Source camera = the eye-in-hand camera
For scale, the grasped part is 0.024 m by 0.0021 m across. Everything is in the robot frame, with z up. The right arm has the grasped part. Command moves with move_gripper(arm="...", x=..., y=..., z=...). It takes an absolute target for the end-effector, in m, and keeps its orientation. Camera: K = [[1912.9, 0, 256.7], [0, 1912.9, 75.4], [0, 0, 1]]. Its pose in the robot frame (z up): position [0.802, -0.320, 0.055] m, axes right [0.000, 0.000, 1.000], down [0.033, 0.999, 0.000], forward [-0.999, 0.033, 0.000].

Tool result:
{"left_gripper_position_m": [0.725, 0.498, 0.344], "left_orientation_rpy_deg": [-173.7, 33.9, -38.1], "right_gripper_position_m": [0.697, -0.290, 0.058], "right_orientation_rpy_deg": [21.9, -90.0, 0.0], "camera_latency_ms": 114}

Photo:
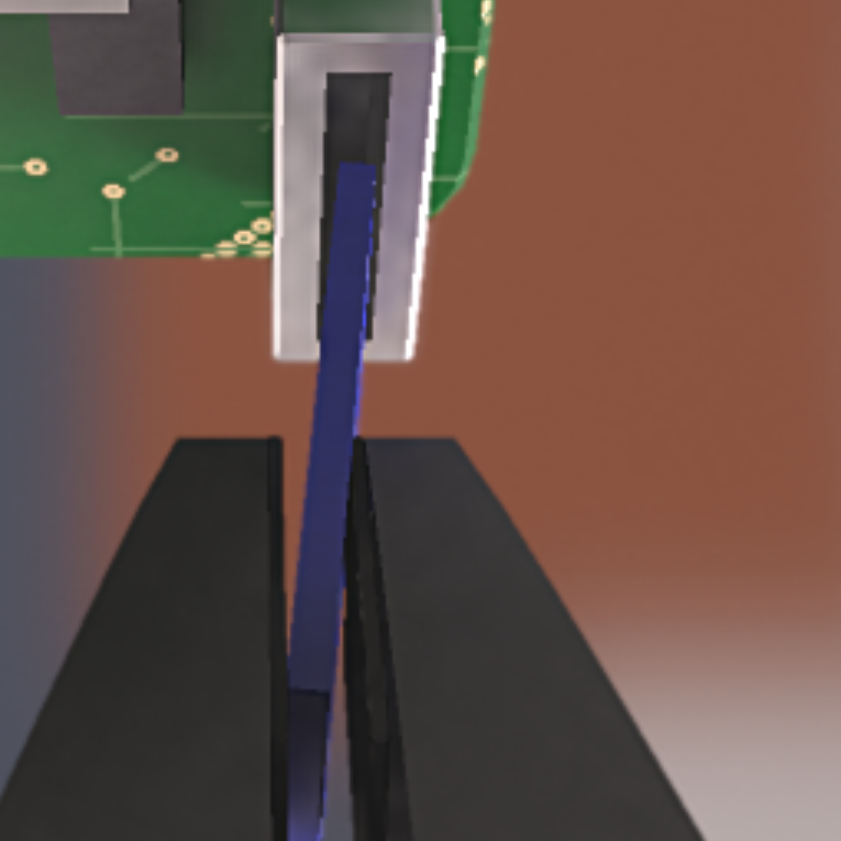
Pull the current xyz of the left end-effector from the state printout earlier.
[0.725, 0.498, 0.344]
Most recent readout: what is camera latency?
114 ms
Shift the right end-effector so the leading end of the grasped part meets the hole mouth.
move_gripper(arm="right", x=0.699, y=-0.295, z=0.058)
